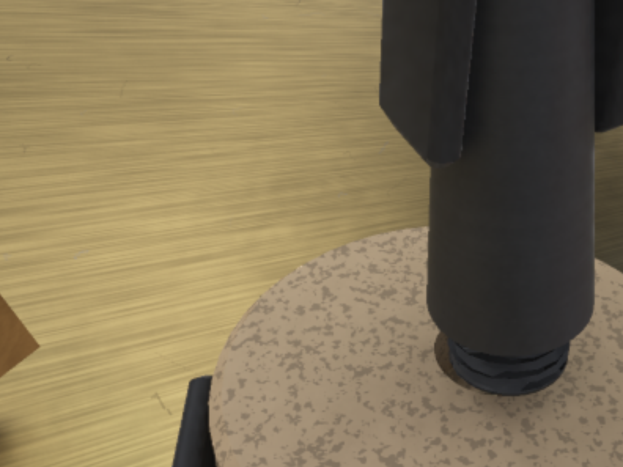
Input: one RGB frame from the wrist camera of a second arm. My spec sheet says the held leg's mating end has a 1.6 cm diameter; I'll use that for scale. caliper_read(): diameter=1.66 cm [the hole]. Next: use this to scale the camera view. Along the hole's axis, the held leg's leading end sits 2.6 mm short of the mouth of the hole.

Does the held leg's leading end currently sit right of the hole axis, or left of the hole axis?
right
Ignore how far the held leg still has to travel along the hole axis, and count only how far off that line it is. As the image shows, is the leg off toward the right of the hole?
Yes
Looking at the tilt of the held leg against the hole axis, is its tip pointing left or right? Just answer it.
right
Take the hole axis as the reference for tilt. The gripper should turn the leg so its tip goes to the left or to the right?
So the tip goes to the left.
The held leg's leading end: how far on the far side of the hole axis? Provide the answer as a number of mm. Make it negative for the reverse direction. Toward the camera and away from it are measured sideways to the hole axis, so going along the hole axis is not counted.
-3.2
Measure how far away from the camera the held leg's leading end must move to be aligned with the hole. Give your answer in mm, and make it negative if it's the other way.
3.2
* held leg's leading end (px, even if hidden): (508, 354)
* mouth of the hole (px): (494, 350)
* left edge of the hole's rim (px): (434, 343)
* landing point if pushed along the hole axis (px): (507, 369)
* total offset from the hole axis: 3.7 mm
